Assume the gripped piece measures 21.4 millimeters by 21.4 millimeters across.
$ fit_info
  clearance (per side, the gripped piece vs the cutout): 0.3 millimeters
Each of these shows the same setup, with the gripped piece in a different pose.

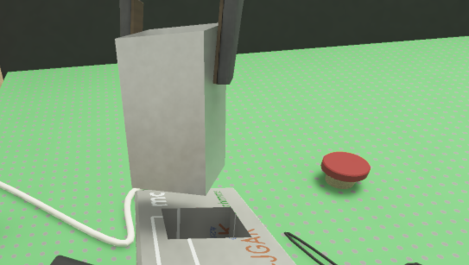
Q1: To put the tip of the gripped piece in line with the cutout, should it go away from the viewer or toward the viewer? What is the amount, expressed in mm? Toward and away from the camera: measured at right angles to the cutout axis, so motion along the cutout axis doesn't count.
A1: 5 mm toward
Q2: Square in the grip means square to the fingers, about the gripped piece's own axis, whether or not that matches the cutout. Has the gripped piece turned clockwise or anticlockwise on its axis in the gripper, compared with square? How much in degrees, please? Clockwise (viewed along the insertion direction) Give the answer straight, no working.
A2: 0°
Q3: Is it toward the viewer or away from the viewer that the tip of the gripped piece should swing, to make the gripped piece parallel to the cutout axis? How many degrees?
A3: 7° toward
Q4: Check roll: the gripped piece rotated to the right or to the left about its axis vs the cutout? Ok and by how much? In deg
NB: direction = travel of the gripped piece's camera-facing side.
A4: 26° left

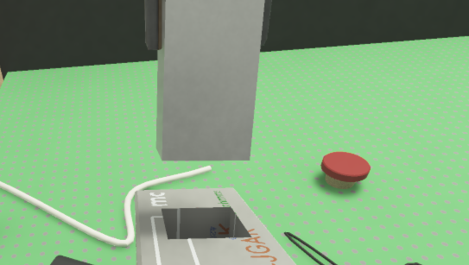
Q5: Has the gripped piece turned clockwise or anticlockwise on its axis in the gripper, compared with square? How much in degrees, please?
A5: 0°
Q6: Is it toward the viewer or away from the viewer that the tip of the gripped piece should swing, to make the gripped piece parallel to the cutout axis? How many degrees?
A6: 4° away
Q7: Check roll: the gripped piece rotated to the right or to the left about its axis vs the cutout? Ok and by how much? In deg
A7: 0°

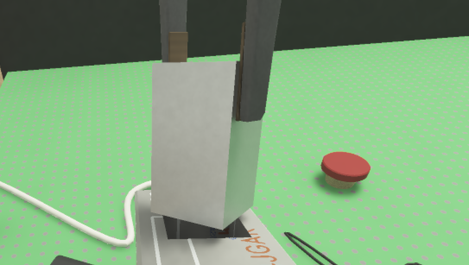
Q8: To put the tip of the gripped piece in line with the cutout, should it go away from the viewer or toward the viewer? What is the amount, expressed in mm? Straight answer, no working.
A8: 0 mm
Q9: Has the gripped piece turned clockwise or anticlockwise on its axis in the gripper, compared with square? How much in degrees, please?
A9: 23° anticlockwise
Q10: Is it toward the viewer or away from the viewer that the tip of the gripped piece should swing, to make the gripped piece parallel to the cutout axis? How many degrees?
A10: 1° away

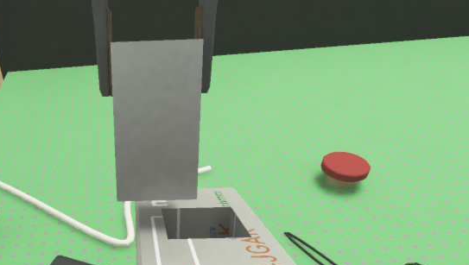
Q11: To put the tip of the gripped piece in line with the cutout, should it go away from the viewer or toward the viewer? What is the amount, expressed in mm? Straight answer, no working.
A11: 3 mm toward
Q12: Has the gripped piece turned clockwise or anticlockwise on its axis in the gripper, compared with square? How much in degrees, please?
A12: 0°
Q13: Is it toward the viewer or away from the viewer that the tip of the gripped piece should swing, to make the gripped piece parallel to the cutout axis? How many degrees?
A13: 0°
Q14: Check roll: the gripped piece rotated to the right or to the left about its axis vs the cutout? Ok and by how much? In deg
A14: 0°

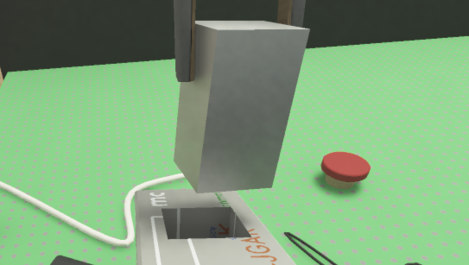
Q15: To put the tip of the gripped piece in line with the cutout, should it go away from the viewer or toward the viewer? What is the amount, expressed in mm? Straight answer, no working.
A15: 7 mm toward
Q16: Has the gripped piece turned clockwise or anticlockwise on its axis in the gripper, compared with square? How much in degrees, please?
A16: 7° anticlockwise
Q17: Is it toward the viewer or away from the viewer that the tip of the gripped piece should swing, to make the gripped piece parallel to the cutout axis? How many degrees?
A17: 9° toward
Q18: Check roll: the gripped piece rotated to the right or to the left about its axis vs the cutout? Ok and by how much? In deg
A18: 11° right

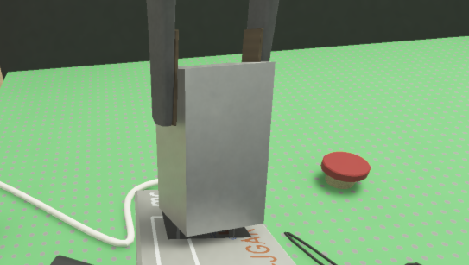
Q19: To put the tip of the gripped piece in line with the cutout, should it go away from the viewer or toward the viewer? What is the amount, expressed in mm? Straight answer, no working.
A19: 3 mm away
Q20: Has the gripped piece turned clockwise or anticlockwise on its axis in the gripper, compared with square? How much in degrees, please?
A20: 12° clockwise
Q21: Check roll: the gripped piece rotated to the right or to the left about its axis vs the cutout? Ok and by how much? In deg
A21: 14° right

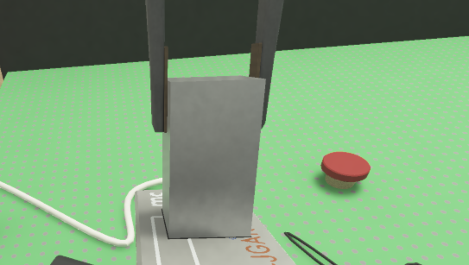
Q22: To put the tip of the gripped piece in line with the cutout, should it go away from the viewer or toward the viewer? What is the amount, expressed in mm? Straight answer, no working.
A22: 0 mm
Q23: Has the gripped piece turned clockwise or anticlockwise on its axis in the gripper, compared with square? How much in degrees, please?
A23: 0°
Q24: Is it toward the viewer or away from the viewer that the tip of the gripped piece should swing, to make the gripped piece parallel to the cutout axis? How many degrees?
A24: 0°
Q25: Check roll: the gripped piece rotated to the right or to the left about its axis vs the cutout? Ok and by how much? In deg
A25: 0°

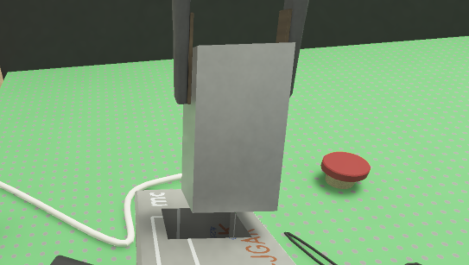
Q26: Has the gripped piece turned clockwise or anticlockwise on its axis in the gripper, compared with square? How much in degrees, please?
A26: 0°
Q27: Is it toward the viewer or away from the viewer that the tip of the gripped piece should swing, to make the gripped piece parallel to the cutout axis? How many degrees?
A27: 2° away
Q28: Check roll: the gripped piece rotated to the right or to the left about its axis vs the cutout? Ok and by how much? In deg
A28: 0°
